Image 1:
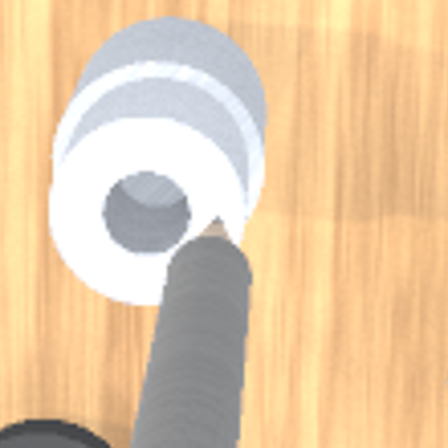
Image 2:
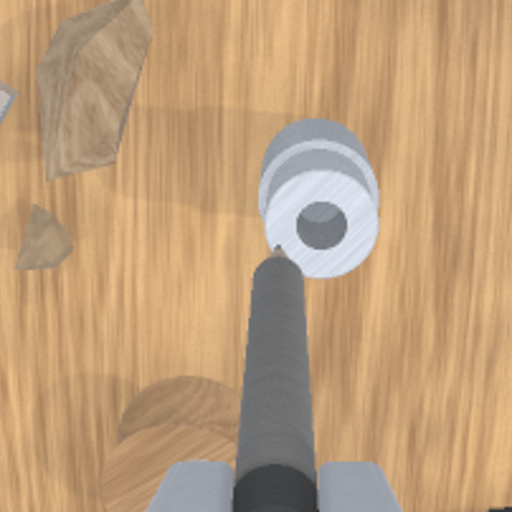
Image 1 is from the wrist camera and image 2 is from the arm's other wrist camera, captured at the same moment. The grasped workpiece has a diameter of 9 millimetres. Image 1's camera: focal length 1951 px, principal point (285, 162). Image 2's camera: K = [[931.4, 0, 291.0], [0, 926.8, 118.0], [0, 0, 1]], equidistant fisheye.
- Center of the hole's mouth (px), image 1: (146, 213)
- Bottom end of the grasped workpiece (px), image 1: (217, 220)
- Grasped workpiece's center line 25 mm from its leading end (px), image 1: (206, 292)
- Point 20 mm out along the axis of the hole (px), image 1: (134, 266)
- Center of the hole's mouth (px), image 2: (321, 225)
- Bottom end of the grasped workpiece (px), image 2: (278, 247)
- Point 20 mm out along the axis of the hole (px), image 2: (325, 256)
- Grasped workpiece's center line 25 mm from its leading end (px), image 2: (277, 290)
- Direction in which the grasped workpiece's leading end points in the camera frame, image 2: [-0.01, -0.17, 0.99]
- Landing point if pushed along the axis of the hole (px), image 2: (279, 234)
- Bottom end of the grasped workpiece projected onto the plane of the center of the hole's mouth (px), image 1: (219, 198)
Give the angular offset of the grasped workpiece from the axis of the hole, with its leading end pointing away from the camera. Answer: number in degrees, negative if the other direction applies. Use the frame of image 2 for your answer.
0
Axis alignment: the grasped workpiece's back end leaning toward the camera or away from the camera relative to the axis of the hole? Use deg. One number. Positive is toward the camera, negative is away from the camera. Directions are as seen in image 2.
0
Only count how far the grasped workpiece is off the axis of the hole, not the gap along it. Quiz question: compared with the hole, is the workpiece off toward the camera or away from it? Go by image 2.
Away from it
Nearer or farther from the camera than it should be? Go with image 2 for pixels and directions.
farther
